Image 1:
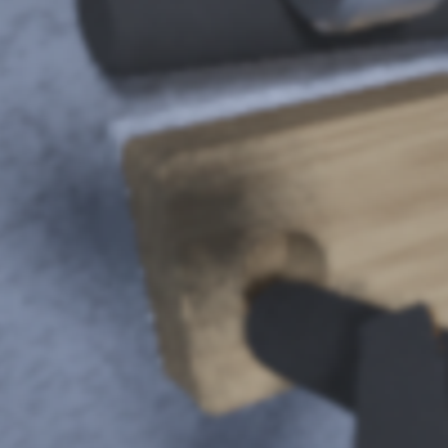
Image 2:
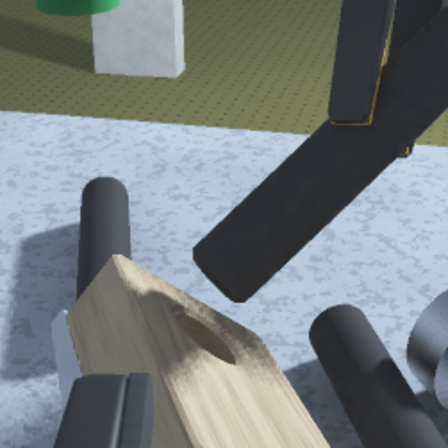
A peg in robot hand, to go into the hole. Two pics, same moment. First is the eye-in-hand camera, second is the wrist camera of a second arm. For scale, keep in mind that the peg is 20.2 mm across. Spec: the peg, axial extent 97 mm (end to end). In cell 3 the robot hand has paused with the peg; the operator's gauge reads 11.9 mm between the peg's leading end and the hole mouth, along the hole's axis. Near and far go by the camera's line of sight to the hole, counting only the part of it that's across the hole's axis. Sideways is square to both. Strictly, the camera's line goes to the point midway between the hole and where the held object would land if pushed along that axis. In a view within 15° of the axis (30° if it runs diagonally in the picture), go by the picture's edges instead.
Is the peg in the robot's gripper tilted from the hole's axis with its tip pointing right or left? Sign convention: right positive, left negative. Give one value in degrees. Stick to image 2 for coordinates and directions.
-7
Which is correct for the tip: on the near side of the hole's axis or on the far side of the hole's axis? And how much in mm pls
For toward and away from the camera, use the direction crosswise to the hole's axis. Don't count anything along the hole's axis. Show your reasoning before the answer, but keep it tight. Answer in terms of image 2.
Image 2: tip at (213, 279), hole at (207, 334)
Image 1: tip at (287, 326), hole at (288, 279)
Let g be the gap along the axis, d the offset away from image 2's camera, and s the offset to the right in image 2
s ≈ -7.9 mm
In image 2 it looks 12.3 mm out along the axis: 0.96 g + 0.28 d = 12.3
In image 1 it looks 4.8 mm out along the axis: 0.54 g - 0.83 d - 0.16 s = 4.8
Solving: g = 11.8 mm, d = 3.4 mm
=> far side, 3.4 mm
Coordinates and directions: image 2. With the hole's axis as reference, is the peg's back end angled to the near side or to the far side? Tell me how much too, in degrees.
far side, 7°
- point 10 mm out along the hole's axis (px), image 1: (310, 293)
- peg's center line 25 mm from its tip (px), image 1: (341, 349)
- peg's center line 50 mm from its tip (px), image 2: (350, 149)
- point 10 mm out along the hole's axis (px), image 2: (230, 306)
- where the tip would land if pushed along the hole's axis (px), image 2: (186, 313)
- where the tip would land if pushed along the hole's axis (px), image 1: (261, 308)
